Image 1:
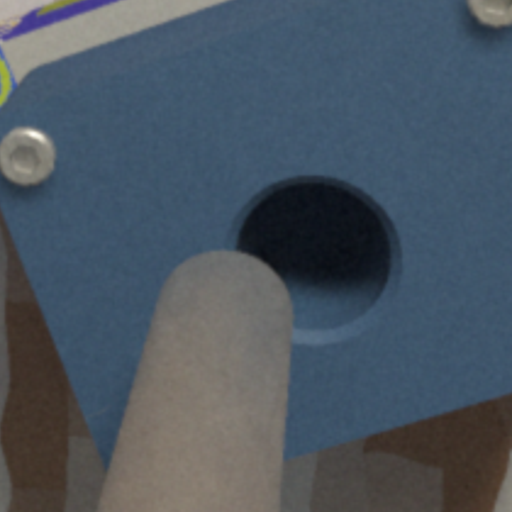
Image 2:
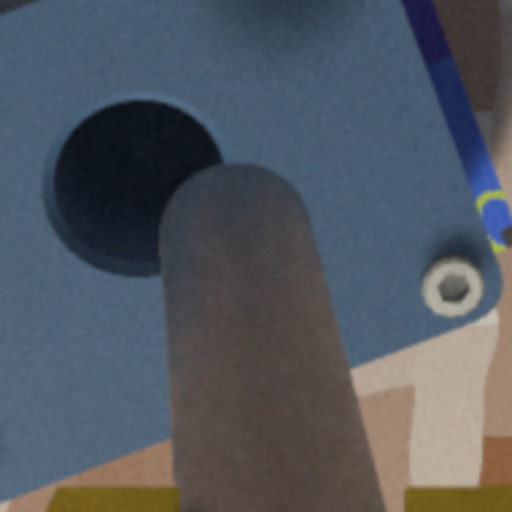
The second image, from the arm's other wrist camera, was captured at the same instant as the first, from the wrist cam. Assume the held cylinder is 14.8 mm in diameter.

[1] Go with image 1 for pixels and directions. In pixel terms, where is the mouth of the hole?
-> [312, 260]

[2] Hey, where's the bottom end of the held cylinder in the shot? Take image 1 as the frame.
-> [224, 315]

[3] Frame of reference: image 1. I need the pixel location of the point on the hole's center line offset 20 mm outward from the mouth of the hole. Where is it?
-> [309, 324]

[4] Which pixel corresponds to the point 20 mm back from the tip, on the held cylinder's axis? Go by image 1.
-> [210, 390]

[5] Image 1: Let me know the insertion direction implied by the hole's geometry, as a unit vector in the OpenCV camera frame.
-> [0.11, -0.21, 0.97]

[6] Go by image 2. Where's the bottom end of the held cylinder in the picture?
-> [236, 234]

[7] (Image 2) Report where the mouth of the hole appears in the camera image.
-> [140, 185]

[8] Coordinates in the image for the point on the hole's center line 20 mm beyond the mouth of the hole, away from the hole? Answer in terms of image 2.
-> [142, 257]

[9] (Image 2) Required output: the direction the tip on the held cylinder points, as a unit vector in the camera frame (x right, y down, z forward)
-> [-0.08, -0.22, 0.97]

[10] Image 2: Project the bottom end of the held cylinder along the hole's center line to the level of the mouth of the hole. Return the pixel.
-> [226, 176]

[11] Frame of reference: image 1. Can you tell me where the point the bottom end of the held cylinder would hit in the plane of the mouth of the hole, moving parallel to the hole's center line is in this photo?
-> [233, 264]
